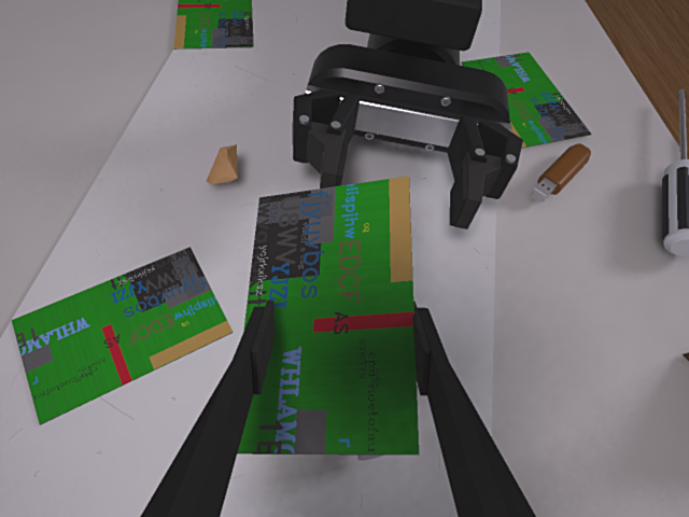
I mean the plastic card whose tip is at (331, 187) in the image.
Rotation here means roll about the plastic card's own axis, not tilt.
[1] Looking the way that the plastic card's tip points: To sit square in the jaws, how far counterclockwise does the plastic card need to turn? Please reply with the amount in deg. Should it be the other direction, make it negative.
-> -17
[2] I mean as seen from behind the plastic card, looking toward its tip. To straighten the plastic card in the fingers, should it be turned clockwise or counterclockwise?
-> clockwise
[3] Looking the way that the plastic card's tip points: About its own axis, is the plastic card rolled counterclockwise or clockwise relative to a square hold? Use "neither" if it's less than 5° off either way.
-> counterclockwise
